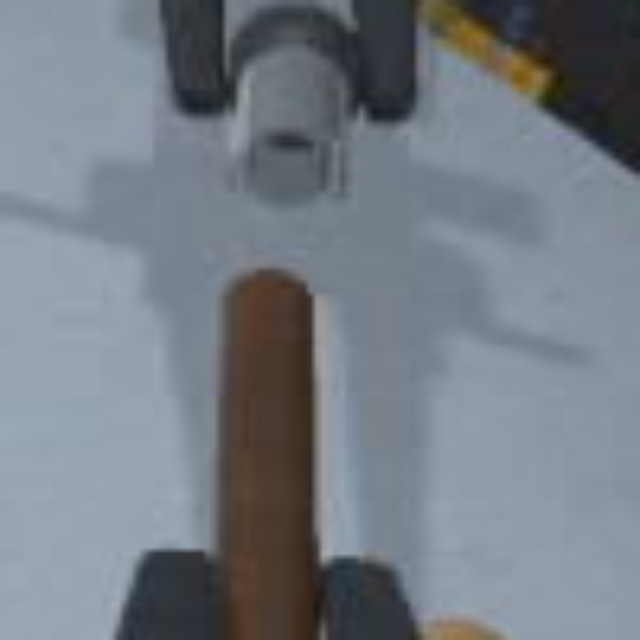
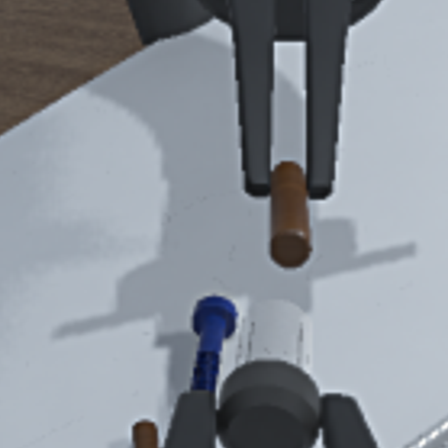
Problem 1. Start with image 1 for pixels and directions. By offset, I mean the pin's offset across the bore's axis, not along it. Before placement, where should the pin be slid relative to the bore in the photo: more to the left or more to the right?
It should be slid more to the right.

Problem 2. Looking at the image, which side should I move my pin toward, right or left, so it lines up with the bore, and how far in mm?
Right, 1.1 mm

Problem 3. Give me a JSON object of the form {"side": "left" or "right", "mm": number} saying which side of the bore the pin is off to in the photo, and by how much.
{"side": "left", "mm": 1.1}

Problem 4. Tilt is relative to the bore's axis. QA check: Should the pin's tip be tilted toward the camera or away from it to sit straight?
The tip should be tilted 7.0° away from the camera.

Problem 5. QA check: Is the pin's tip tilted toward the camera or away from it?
The tip is tilted 7.0° toward the camera.

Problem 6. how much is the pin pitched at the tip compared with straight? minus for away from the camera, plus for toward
+7.0°

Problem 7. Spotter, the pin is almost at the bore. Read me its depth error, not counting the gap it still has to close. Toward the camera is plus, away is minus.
+1.3 mm

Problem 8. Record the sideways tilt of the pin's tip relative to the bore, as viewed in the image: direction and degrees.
Left, 2.4°

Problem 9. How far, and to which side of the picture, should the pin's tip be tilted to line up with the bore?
2.4° to the right
